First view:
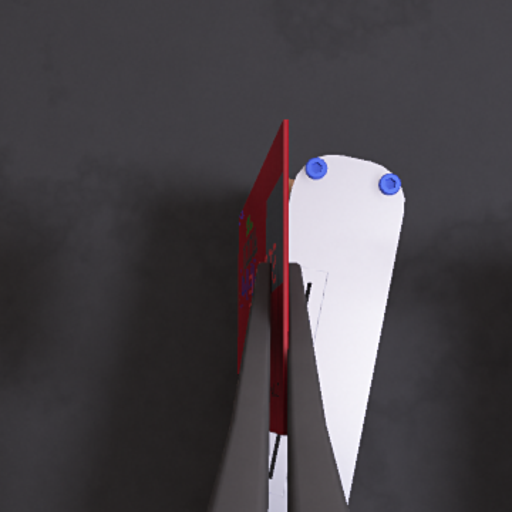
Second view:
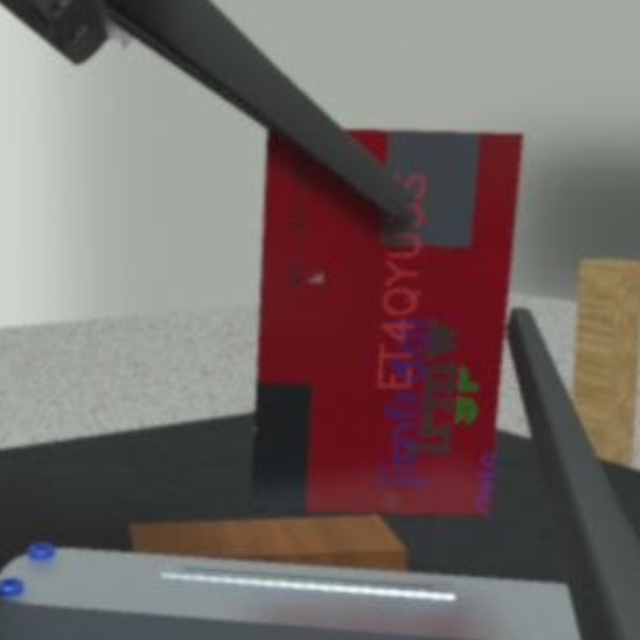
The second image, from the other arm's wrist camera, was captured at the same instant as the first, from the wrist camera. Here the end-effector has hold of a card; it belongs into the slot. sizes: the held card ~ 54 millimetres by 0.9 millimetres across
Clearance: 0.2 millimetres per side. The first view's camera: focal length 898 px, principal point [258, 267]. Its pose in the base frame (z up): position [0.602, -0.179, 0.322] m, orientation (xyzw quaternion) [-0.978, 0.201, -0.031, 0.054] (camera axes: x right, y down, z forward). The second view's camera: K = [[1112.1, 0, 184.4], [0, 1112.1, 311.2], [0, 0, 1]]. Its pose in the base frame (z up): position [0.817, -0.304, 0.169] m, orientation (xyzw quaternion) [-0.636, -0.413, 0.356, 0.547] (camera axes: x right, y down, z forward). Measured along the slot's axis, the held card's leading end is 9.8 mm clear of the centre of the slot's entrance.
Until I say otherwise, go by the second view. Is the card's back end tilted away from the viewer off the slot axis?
No
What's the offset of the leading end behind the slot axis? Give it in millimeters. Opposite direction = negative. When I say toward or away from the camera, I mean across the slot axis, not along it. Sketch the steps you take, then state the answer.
Leading end at [369, 512], slot at [306, 577]
Gap along the axis ≈ 9.8 mm
Pushed straight in, it lands at [368, 553]
Its miss has a component of 27.0 px away from the viewer
Scale that way ≈ 1.66 px/mm
Offset = 27.0 / 1.66 = 16.3 mm
=> 16.3
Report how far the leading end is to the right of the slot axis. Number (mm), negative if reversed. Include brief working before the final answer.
Leading end at [369, 512], slot at [306, 577]
Gap along the axis ≈ 9.8 mm
Pushed straight in, it lands at [368, 553]
Its miss has a component of 61.7 px to the right
Scale that way ≈ 4.54 px/mm
Offset = 61.7 / 4.54 = 13.6 mm
=> 13.6
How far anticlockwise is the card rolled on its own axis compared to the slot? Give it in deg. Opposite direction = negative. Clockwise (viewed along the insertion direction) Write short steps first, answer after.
Across its leading end, its midline runs from [256, 509] to [481, 514]
Matched to the slot, that would run from [257, 500] to [485, 523]
So it's rolled about 11° anticlockwise
=> 11
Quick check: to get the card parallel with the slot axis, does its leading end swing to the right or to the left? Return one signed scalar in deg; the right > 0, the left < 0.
2
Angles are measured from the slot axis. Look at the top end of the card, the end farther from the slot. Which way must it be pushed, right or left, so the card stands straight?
Left
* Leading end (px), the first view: [239, 318]
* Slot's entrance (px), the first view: [290, 379]
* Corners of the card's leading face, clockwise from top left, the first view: [238, 222], [242, 223], [240, 417], [237, 417]
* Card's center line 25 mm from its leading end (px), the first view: [249, 309]
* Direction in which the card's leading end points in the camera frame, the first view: [-0.11, 0.15, 0.98]
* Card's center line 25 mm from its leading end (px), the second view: [376, 406]
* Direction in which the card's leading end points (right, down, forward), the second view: [-0.03, 0.98, 0.22]
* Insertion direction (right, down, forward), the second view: [0.00, 0.99, 0.15]
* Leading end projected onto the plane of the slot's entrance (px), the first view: [239, 320]
